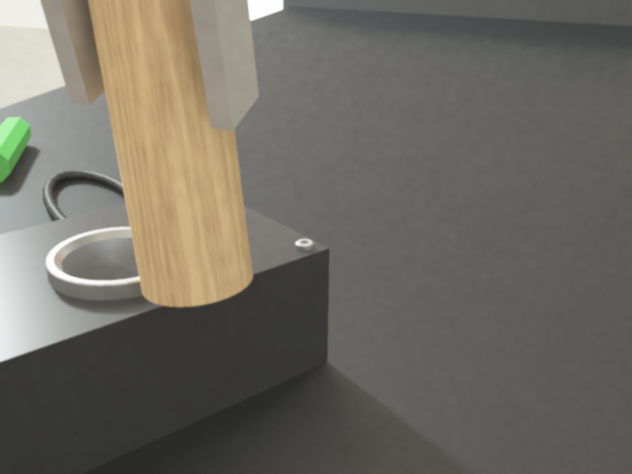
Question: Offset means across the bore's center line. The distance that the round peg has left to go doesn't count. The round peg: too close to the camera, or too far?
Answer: Too close
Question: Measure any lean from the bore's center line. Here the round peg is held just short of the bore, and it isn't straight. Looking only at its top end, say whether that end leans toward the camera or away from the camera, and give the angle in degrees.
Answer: Away from the camera, 4°
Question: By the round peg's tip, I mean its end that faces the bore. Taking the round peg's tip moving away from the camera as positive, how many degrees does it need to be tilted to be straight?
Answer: 4°
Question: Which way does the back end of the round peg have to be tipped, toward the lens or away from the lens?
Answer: Toward the lens
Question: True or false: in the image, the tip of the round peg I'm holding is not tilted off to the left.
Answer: True
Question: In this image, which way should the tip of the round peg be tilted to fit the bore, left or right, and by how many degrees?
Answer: Left, 5 degrees
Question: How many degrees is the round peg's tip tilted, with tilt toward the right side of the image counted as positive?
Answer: 5°
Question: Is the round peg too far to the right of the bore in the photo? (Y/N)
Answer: Y
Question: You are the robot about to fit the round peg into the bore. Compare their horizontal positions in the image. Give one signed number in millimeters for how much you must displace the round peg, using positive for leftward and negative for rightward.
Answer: +21 mm
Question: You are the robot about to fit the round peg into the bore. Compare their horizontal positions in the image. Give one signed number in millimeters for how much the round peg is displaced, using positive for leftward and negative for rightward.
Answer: -21 mm
